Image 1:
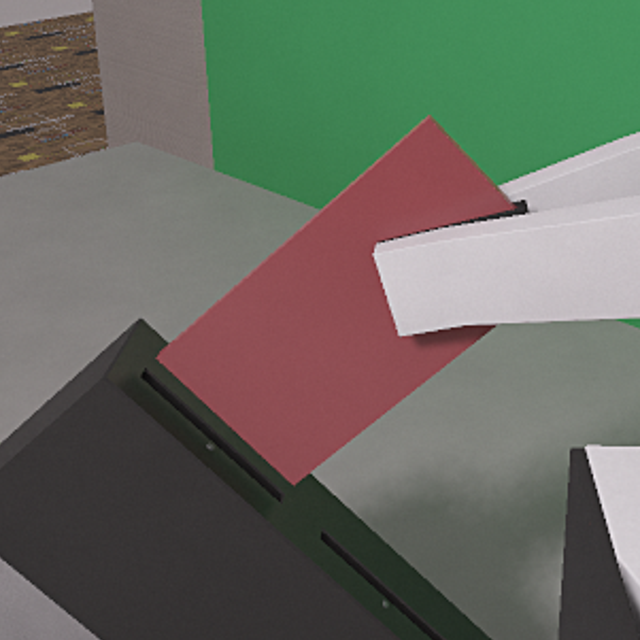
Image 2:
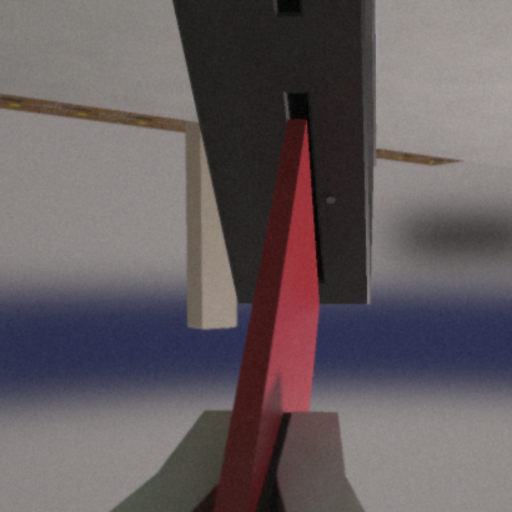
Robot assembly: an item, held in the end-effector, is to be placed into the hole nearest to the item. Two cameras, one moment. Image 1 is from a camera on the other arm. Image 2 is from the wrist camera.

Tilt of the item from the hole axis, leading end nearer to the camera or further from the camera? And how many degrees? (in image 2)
0°
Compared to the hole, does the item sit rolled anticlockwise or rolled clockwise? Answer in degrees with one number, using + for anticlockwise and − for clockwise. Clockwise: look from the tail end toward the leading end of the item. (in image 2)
-1
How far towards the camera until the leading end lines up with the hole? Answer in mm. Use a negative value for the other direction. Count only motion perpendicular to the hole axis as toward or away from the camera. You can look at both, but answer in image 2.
1.4
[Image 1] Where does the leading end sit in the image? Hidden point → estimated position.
[227, 420]
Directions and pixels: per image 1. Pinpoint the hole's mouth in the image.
[214, 436]
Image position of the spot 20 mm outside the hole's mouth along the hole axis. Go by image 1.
[264, 395]
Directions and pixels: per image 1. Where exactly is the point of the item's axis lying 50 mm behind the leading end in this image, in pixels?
[358, 310]
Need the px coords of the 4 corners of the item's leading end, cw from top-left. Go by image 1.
[159, 352], [295, 478], [293, 486], [155, 358]
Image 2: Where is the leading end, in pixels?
[305, 222]
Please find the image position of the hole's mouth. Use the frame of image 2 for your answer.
[306, 199]
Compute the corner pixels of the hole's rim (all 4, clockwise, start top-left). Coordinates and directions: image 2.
[286, 94], [307, 94], [323, 281], [306, 281]
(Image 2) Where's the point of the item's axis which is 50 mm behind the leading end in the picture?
[281, 408]
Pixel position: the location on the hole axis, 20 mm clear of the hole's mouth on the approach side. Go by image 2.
[299, 258]
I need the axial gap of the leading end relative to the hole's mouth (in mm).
6.6 mm
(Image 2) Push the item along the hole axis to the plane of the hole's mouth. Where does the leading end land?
[307, 204]
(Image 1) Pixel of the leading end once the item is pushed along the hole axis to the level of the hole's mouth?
[210, 433]
